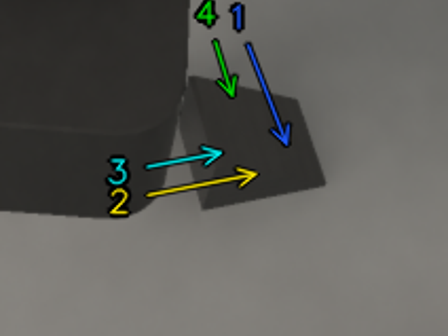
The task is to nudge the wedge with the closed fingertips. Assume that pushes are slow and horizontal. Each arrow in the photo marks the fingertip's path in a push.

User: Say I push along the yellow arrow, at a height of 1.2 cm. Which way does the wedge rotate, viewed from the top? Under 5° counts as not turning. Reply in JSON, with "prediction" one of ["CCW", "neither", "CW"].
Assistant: {"prediction": "CCW"}
